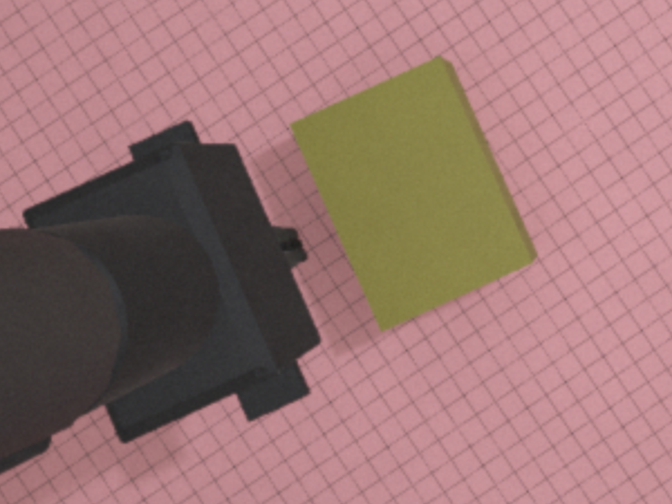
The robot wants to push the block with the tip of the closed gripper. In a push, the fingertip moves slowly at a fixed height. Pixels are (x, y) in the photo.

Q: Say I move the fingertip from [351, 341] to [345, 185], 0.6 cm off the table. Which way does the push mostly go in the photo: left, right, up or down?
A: up

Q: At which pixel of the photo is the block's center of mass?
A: [418, 191]

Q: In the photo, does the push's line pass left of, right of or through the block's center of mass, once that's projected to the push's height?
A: Left of it

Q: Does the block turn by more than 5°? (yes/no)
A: yes
